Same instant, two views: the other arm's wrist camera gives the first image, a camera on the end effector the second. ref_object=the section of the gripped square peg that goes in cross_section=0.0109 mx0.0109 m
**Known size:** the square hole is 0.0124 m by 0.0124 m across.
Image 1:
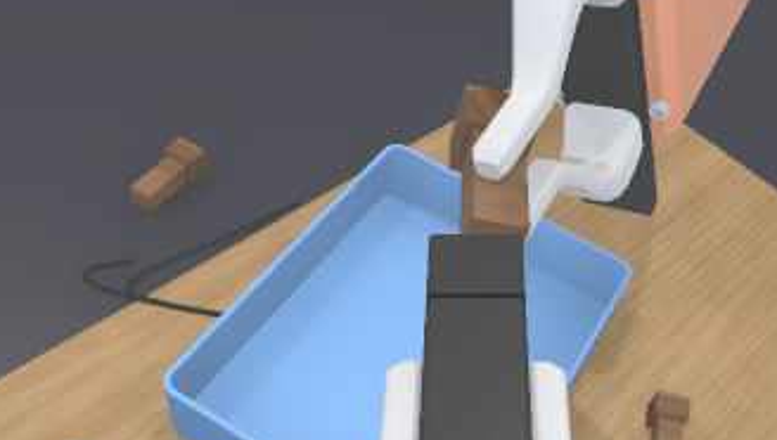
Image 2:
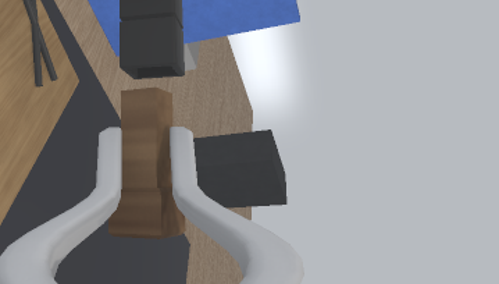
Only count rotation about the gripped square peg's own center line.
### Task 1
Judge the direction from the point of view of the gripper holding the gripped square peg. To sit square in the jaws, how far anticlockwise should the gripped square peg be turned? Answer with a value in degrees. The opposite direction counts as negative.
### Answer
-27

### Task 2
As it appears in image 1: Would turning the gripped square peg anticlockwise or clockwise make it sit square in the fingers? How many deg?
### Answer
Anticlockwise, 27 degrees
